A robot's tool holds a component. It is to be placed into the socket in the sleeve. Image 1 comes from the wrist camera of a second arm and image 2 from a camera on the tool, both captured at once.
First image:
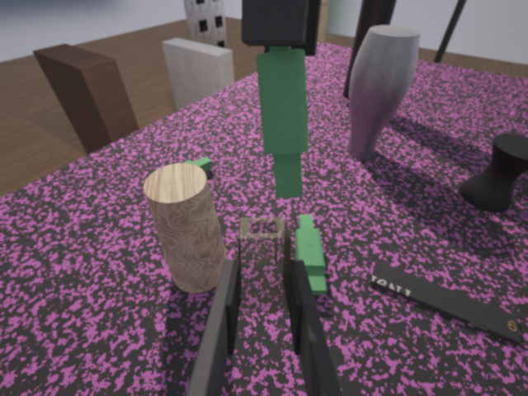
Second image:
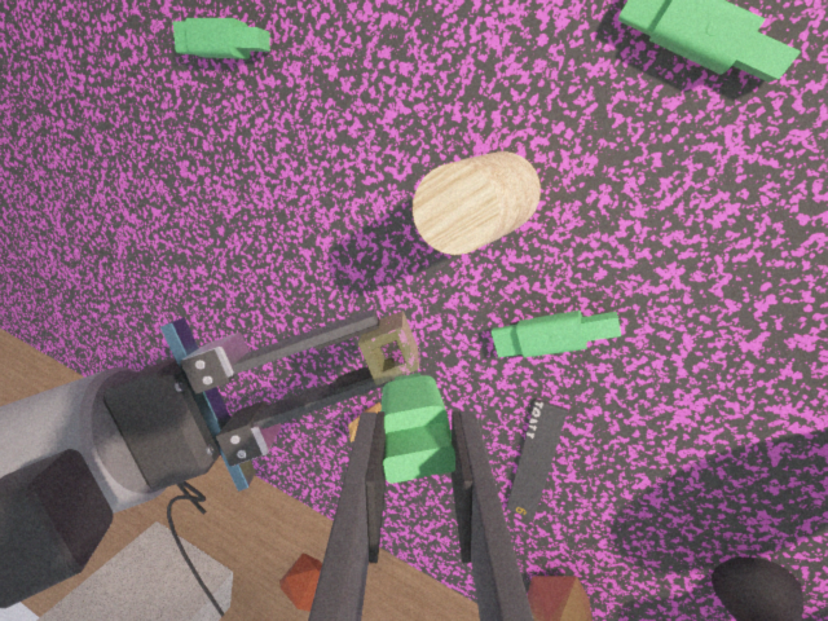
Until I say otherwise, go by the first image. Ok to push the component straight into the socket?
Not yet. Swing the component's tail end 5° to the right and 4° nearer to the camera, pivoting on its tip. Turn it 12° anticlockwise, as seen from its tail end. Move the component 11.4 mm to the left and 6.4 mm nearer to the camera. Then guide it straight in.
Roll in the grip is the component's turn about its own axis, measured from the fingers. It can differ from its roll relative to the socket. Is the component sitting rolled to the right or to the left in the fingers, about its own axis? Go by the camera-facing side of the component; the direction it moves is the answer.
Right
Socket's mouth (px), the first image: [263, 226]
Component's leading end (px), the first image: [290, 194]
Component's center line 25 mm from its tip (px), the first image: [286, 136]
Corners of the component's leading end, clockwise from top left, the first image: [279, 192], [302, 191], [301, 197], [276, 198]
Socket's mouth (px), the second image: [388, 357]
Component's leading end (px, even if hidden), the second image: [409, 387]
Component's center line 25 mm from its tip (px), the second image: [412, 405]
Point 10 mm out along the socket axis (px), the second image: [387, 364]
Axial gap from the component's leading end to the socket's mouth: 12.7 mm
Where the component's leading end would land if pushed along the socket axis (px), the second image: [409, 376]
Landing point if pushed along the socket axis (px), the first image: [289, 221]
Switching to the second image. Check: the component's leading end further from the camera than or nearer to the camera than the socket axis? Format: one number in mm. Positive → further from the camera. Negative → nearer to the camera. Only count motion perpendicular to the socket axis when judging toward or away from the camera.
8.6
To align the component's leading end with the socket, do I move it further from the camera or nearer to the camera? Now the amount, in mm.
8.6 mm nearer
